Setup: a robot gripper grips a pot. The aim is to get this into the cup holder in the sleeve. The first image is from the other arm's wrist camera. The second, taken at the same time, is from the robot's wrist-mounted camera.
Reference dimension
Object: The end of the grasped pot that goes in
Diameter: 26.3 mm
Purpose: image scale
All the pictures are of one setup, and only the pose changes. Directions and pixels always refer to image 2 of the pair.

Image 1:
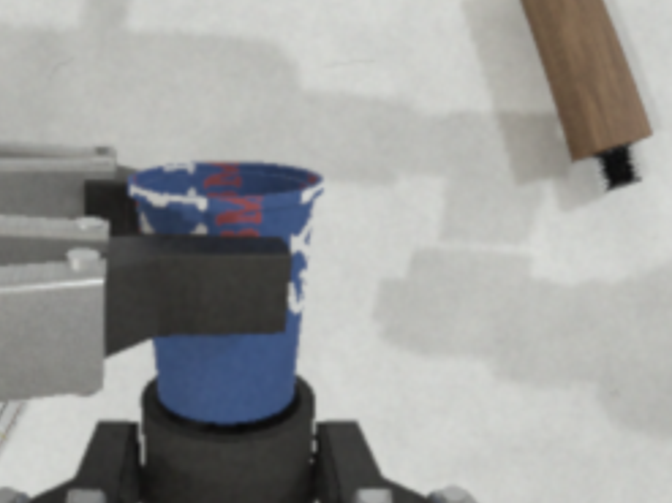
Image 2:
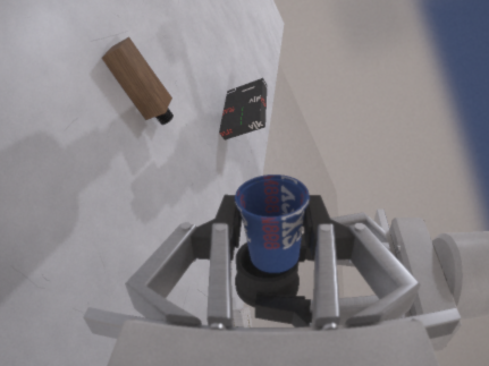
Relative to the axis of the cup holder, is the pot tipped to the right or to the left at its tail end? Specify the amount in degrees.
Left, 3 degrees

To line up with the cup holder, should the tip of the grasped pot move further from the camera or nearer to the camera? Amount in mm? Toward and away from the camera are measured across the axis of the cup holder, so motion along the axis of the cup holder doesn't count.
Further, 0.8 mm

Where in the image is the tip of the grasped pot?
[274, 254]

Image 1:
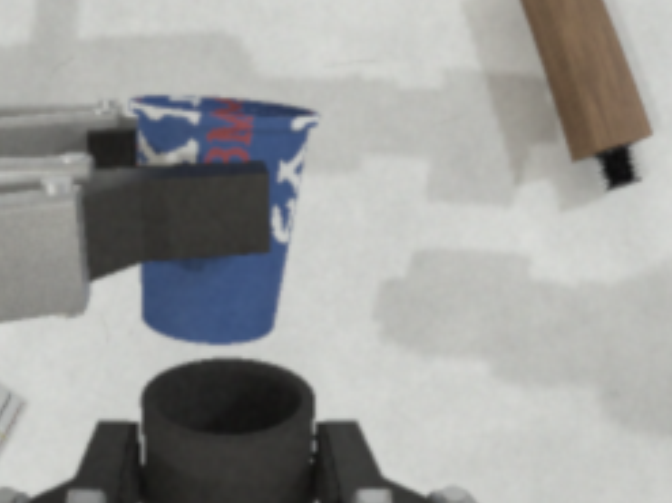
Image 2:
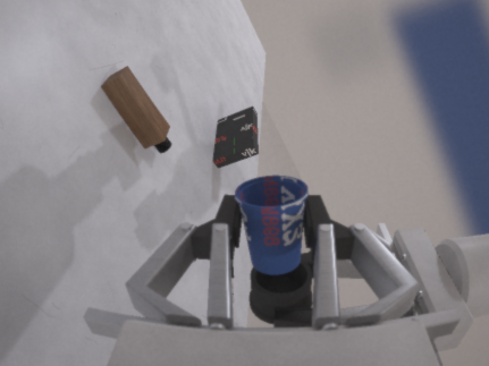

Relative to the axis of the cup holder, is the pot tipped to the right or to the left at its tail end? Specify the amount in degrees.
Left, 3 degrees

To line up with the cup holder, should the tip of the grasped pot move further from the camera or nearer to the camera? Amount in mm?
Further, 4.0 mm

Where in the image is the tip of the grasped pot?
[275, 259]

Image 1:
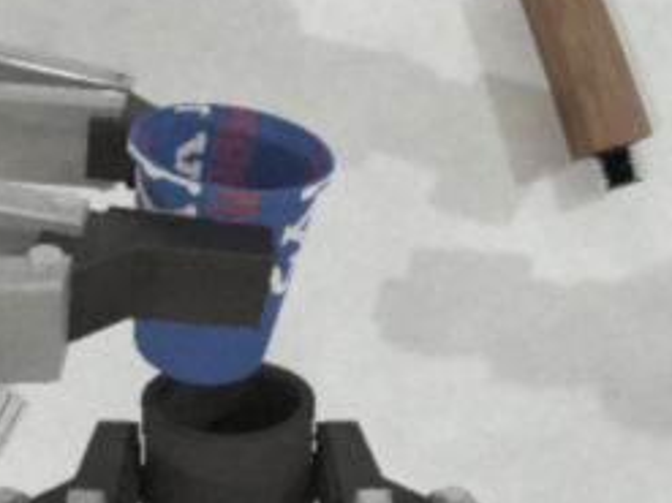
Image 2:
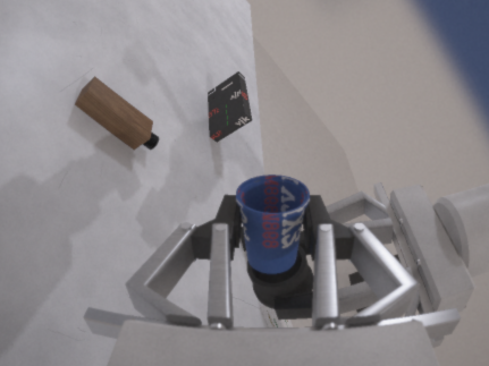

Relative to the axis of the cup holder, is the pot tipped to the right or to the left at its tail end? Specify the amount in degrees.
Right, 15 degrees

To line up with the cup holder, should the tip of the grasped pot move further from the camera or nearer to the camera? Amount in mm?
Further, 5.4 mm

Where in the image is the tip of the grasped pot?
[271, 256]
